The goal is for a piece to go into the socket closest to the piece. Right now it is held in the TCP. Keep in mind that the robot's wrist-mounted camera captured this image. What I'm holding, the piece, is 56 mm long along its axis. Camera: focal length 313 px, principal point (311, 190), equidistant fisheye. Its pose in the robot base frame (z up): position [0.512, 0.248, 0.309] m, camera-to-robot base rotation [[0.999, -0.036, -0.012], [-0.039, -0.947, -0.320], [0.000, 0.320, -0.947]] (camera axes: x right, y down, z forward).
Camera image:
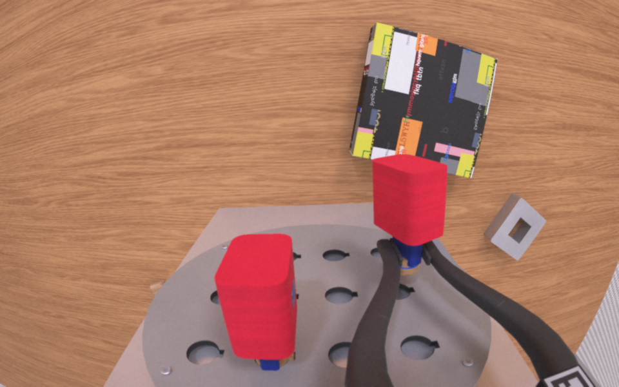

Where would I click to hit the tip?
(405, 268)
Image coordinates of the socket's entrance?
(396, 291)
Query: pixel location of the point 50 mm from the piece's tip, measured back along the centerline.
(408, 175)
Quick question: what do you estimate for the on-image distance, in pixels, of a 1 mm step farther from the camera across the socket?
1.1
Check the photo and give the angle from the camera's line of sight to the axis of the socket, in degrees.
53 degrees
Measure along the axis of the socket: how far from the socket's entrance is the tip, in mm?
13.3 mm
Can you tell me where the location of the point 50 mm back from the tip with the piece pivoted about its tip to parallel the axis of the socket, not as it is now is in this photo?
(413, 175)
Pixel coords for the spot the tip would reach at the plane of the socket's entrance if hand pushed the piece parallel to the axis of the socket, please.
(402, 288)
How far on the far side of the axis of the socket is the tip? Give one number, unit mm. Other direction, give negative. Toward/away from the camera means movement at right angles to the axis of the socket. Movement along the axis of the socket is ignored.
+2.7
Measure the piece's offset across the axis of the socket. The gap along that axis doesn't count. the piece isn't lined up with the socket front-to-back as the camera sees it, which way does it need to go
forward, toward the camera
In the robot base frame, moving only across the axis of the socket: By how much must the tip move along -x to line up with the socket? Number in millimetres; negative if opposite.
+3.8
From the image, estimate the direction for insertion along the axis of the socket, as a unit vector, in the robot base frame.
[0.00, -1.00, 0.00]
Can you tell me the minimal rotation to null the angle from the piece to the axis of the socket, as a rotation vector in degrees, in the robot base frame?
[0, 0, -3]
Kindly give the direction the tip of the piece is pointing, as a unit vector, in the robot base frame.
[0.05, -1.00, 0.01]
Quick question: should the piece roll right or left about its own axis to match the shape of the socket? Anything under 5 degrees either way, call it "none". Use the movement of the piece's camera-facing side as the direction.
left
